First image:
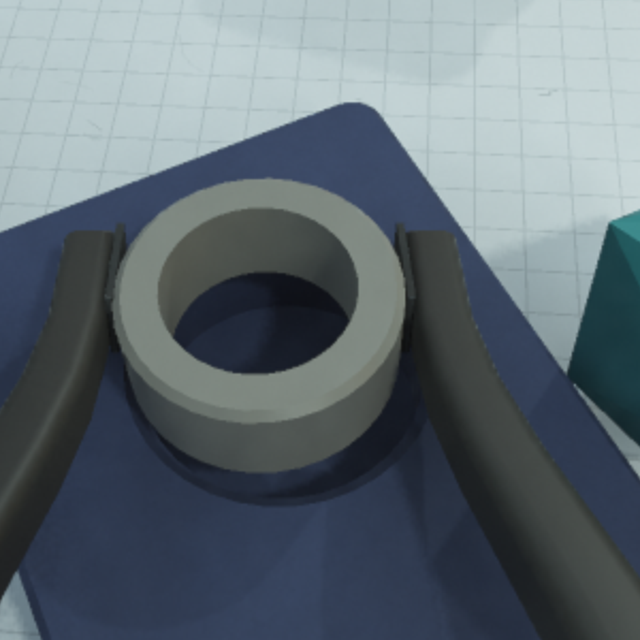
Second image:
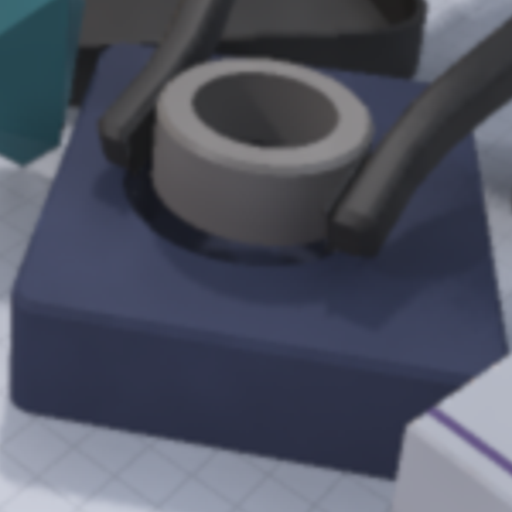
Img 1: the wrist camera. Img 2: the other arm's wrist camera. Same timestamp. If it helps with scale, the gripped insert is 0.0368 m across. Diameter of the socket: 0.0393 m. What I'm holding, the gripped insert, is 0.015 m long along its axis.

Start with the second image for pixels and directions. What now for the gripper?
Move the gripped insert 1.9 mm left and 1.1 mm to the far side. Then push it straight in.
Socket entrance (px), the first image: (280, 359)
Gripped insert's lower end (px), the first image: (263, 347)
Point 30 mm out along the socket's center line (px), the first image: (271, 227)
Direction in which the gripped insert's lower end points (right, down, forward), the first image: [0.05, 0.56, 0.83]
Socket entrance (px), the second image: (244, 188)
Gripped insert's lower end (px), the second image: (257, 180)
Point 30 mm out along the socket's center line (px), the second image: (260, 39)
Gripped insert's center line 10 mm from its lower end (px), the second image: (262, 131)
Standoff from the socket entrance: 2.9 mm
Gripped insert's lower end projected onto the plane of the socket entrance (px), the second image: (255, 194)
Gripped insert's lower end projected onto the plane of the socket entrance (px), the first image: (264, 358)
